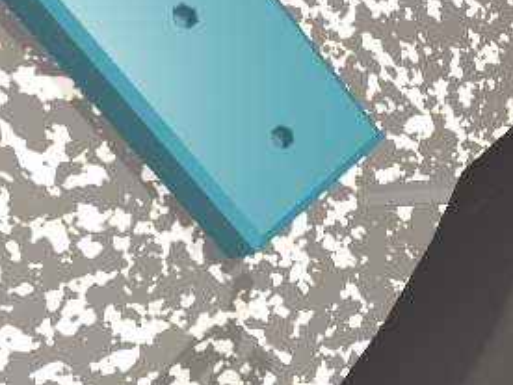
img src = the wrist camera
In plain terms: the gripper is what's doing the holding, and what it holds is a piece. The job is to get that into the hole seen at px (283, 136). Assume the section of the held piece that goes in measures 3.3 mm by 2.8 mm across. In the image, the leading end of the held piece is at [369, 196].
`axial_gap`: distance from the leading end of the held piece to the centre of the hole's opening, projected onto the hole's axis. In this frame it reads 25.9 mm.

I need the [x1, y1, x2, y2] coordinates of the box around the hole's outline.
[273, 125, 293, 147]

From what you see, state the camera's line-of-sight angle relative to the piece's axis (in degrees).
26

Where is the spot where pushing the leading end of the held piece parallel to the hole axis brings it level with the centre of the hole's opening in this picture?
[293, 215]

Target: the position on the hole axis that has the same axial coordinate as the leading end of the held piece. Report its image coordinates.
[357, 104]

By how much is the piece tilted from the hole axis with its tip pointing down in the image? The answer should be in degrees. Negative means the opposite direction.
-4

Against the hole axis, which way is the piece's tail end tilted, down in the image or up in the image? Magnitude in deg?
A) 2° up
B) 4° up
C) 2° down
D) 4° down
D

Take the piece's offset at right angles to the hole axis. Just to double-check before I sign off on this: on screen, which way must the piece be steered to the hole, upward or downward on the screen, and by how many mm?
Upward, 12.3 mm

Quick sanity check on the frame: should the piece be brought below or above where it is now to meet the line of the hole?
Above

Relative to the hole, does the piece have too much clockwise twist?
No.

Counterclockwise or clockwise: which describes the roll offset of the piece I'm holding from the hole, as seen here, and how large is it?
Counterclockwise, 10°.

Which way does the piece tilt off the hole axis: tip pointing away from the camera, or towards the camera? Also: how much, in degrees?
3° away

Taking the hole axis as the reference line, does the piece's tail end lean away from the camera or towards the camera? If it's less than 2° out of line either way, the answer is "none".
Towards

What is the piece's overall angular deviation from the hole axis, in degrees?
5
